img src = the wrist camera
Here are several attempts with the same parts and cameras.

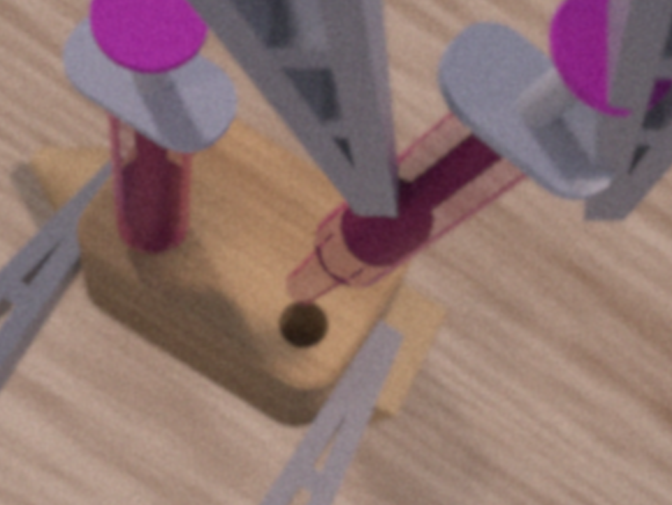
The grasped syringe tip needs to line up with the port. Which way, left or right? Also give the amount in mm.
right, 1.4 mm
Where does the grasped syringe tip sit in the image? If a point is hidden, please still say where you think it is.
[303, 286]
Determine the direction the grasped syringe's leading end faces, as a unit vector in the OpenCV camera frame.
[-0.44, 0.26, 0.86]

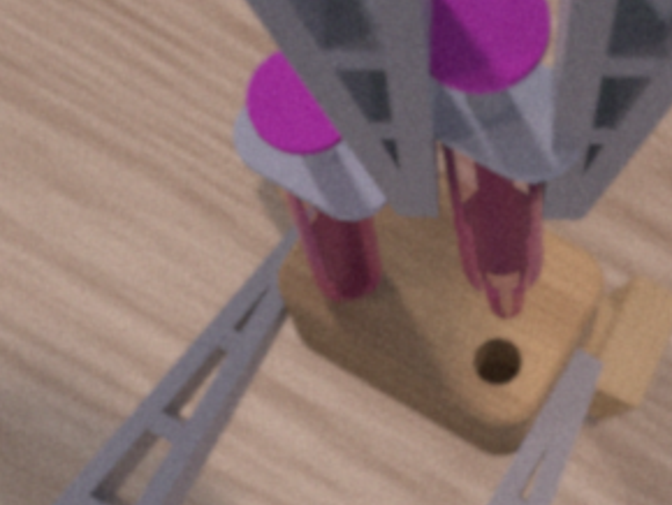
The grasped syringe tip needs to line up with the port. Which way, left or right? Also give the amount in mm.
left, 0.9 mm
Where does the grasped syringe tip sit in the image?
[506, 302]
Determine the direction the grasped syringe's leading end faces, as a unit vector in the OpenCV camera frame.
[0.04, 0.30, 0.95]

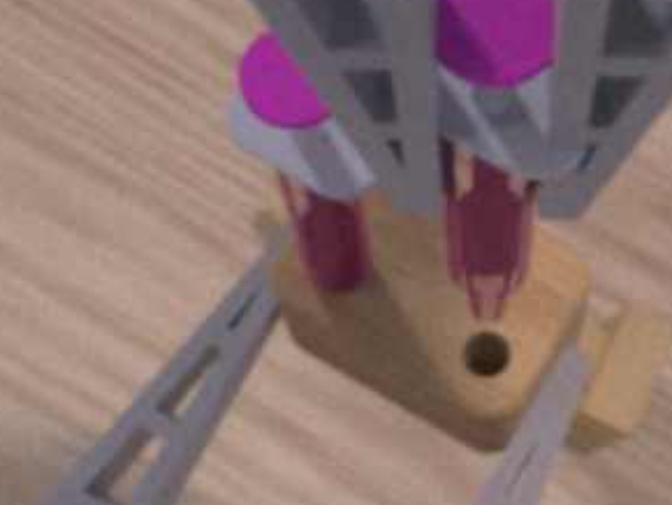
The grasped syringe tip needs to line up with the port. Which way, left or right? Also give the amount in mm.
0.0 mm
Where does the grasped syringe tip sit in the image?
[487, 306]
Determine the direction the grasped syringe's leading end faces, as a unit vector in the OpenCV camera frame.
[-0.01, 0.32, 0.95]
